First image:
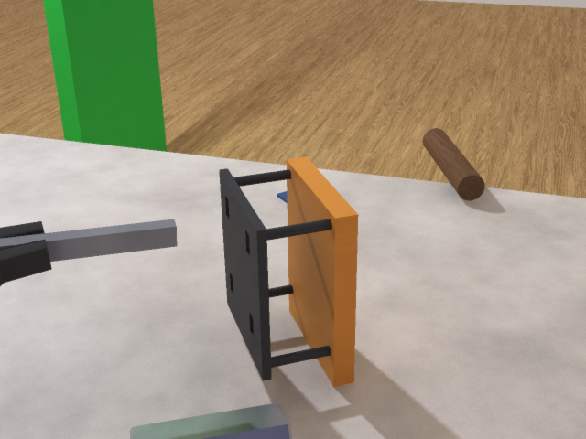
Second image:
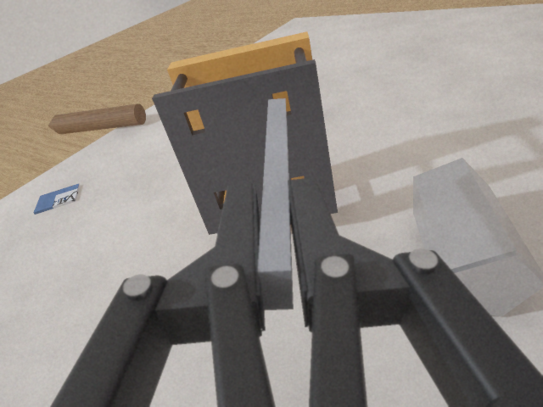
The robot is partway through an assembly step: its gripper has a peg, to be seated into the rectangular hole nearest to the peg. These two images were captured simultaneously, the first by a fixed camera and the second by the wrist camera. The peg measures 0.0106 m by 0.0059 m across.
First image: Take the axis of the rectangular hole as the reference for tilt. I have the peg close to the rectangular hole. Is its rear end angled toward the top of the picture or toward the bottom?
Top
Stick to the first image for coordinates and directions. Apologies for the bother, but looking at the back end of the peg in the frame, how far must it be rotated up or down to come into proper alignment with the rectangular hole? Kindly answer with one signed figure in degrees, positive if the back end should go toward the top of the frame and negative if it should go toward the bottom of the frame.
-2.2°
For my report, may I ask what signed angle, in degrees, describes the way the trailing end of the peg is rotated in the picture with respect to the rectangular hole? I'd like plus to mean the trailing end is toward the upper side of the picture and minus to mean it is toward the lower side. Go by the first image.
+2.2°
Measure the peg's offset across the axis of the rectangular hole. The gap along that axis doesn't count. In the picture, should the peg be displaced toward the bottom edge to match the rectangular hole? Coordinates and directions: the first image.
Yes
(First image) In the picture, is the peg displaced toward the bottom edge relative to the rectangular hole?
No
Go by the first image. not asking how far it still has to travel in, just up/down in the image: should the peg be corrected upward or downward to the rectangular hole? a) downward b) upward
a
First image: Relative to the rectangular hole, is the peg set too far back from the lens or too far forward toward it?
Too far forward toward the lens, 4.9 mm.
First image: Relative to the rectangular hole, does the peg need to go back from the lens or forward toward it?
Back from the lens, 4.9 mm.
